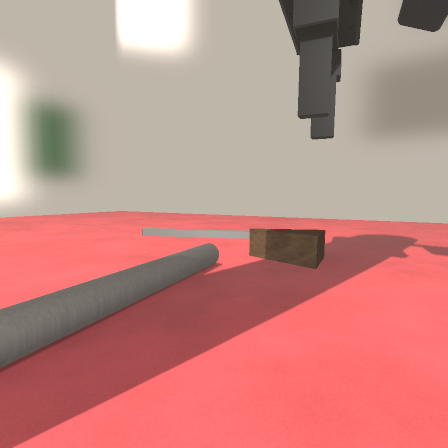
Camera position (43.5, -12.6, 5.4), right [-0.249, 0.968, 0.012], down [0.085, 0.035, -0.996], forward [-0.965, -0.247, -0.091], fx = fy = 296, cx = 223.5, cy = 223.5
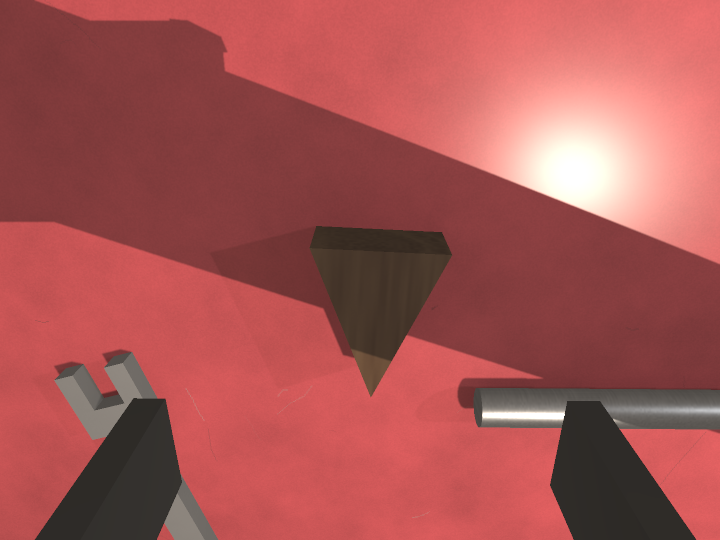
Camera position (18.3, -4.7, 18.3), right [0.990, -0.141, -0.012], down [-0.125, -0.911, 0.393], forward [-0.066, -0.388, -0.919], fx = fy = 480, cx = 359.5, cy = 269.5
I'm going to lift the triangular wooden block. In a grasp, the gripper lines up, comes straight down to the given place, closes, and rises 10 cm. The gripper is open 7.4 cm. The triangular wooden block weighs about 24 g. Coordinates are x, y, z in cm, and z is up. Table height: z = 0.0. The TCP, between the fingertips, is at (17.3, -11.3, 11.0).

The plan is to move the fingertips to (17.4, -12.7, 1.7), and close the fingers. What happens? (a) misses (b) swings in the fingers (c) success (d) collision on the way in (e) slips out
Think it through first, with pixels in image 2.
Open fingertips: (276, 292) and (468, 292)
Their height above the table: 1.7 cm
Way in: clear.
The fingers overlap it by 0.8 cm from their tips.
Width at the pads: 4.2 cm
Once gripped, the pads press on it about 20° from head-on.
Weight: about 24 g
Center of mass: (376, 290), 0.1 cm horizontally from the middle of where it's gripped
The pads can hold that.
Answer: c
